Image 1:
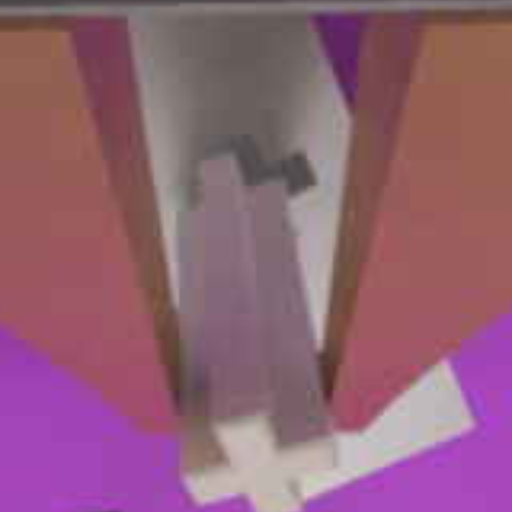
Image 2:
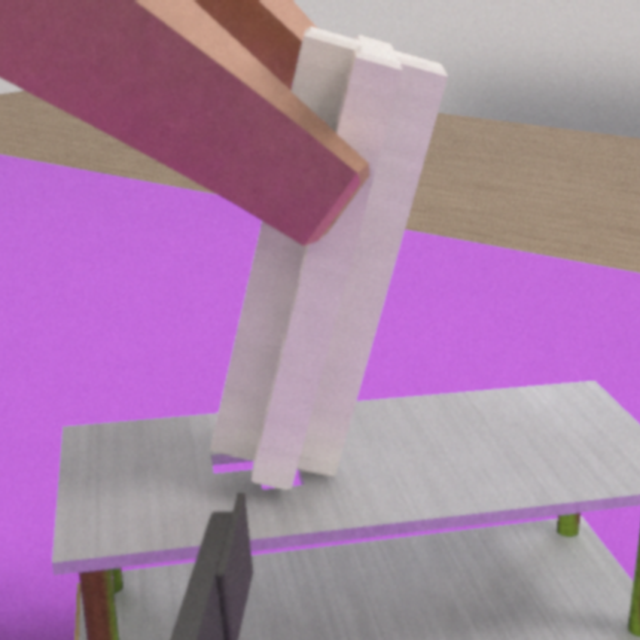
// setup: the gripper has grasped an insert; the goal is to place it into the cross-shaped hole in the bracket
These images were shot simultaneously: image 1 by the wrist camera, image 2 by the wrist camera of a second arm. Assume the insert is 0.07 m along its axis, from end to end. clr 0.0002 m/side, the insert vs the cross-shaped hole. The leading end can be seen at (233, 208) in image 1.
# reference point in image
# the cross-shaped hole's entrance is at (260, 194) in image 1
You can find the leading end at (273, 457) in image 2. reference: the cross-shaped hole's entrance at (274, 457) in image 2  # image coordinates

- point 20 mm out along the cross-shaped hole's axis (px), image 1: (262, 226)
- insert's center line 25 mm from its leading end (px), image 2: (306, 325)
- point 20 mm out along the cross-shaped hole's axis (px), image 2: (271, 352)
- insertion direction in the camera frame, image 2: [-0.03, 0.91, 0.41]
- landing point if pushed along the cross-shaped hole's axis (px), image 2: (273, 472)
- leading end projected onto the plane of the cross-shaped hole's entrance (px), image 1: (233, 204)
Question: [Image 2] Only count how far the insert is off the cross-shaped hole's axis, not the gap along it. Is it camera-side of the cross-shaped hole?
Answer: Yes.
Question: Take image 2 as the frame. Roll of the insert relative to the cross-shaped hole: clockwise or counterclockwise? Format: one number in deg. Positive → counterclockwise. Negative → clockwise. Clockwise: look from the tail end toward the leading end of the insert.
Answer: -10
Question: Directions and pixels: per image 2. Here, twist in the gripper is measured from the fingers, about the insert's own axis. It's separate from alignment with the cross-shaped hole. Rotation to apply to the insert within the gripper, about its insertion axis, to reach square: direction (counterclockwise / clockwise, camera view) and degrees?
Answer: clockwise, 17°
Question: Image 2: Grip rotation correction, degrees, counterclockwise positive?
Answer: -17°
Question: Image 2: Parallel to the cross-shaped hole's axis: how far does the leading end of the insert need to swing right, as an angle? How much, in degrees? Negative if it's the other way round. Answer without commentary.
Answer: +14
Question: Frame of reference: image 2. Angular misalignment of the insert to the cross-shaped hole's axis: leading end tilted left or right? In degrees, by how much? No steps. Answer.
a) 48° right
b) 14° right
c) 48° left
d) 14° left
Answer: d
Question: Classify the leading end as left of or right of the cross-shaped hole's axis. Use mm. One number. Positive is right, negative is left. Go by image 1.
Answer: -5.2
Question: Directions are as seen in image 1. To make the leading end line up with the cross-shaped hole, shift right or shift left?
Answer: right
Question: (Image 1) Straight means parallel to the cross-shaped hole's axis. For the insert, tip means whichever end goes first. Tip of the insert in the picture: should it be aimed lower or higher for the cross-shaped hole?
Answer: lower
